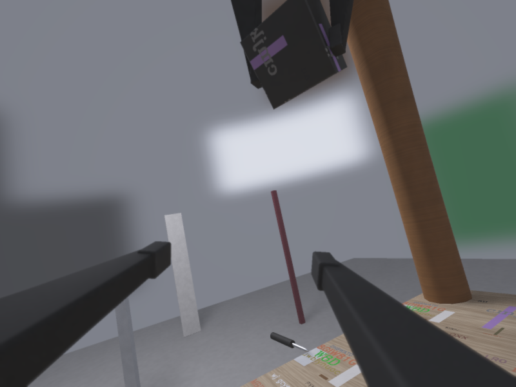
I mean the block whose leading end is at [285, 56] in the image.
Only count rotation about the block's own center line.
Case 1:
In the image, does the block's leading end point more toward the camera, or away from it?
toward

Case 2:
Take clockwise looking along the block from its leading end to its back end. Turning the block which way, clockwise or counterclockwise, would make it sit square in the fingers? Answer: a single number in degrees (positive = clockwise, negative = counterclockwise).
10

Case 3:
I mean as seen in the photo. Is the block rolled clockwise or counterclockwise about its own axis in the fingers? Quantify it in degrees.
10 deg counterclockwise
